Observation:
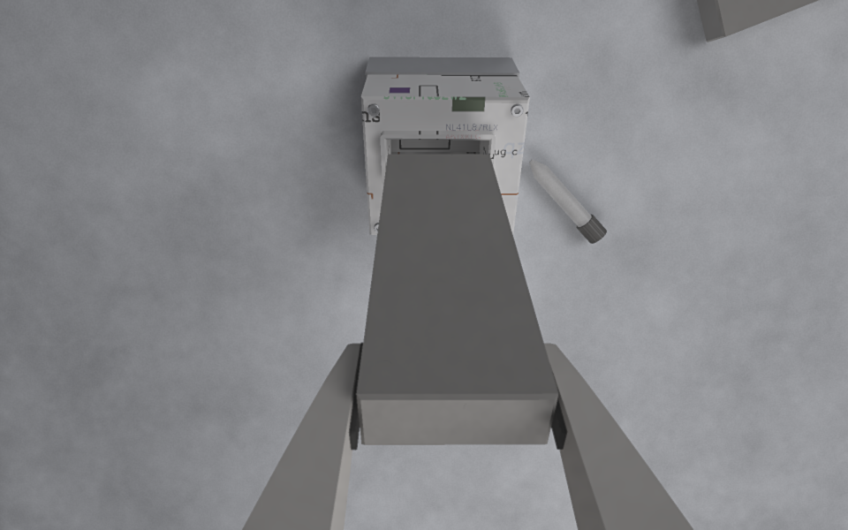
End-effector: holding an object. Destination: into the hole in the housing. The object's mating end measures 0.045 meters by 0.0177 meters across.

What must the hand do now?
It's lined up and straight, so guide it straight in.
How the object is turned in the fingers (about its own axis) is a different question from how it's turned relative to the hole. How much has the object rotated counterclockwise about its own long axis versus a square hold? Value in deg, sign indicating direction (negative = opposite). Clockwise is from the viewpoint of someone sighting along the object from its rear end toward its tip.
0
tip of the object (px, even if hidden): x=438, y=171
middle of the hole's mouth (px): x=437, y=161
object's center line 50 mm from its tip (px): x=442, y=228
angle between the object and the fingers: 0 deg
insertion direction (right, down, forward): [-0.01, -0.56, 0.83]
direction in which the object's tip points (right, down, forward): [-0.01, -0.56, 0.83]
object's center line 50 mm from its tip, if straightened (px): x=442, y=228
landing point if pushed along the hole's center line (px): x=437, y=161
